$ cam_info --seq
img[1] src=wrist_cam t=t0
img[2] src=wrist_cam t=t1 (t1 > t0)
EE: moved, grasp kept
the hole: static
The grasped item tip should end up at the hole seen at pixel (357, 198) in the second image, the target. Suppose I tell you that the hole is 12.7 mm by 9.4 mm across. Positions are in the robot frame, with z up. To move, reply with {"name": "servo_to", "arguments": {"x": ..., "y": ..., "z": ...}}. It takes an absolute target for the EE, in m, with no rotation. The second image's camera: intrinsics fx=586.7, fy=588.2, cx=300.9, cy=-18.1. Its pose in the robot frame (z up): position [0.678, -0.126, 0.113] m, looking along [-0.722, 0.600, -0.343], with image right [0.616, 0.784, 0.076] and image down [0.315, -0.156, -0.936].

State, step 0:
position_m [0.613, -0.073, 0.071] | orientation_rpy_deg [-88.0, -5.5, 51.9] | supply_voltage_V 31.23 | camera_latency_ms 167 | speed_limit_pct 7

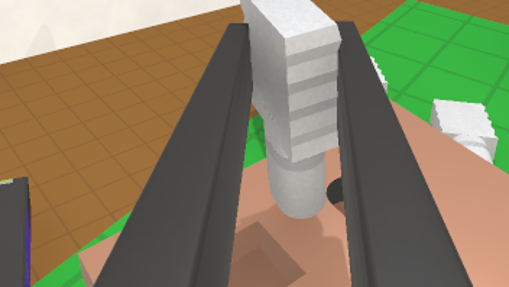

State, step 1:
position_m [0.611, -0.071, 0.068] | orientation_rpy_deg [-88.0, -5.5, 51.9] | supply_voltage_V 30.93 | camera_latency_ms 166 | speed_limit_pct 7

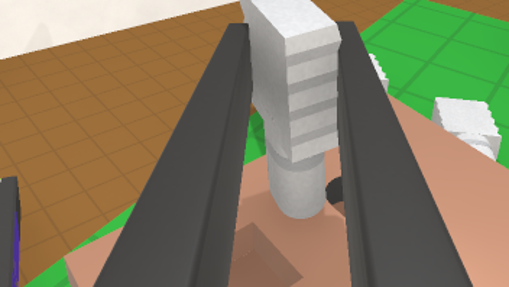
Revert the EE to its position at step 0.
{"name": "servo_to", "arguments": {"x": 0.613, "y": -0.073, "z": 0.071}}
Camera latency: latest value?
166 ms
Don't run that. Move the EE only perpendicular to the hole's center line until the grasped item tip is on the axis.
{"name": "servo_to", "arguments": {"x": 0.617, "y": -0.062, "z": 0.069}}
